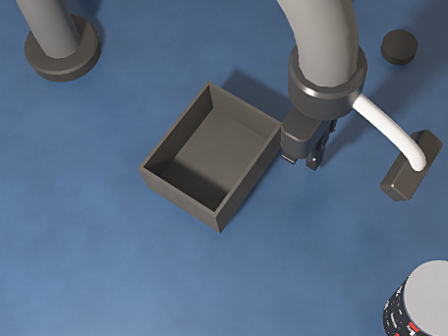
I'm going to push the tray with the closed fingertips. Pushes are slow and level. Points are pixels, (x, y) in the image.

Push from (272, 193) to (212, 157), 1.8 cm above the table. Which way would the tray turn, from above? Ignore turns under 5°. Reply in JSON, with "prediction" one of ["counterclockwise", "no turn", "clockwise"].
{"prediction": "no turn"}
